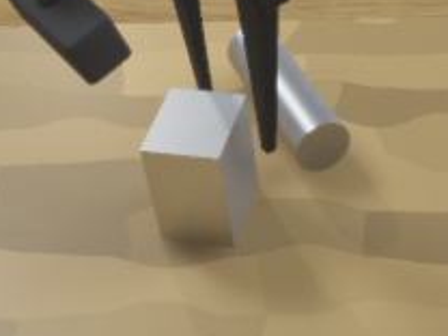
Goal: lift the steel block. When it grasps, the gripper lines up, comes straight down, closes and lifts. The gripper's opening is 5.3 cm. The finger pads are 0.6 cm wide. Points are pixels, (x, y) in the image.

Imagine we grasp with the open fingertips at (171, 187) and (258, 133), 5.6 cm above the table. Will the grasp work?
No
